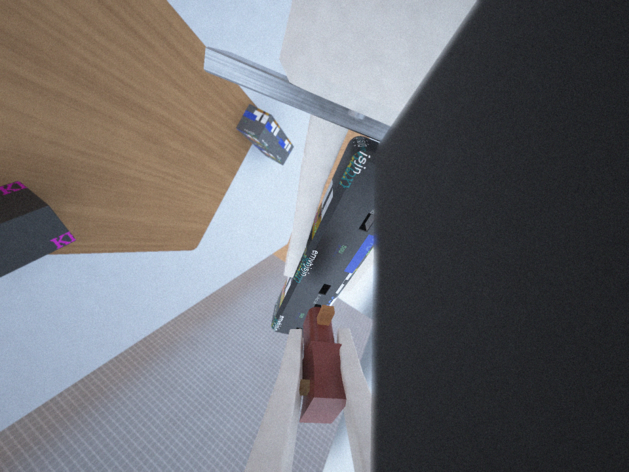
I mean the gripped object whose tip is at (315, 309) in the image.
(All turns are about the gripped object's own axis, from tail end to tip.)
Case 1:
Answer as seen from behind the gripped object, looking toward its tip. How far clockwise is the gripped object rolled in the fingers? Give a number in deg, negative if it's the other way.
+17

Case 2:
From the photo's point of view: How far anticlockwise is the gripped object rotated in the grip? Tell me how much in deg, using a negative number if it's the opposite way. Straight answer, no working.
-17

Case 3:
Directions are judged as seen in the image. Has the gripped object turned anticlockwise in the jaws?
no

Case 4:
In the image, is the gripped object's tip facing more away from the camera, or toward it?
away

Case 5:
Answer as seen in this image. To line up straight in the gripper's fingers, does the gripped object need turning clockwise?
no
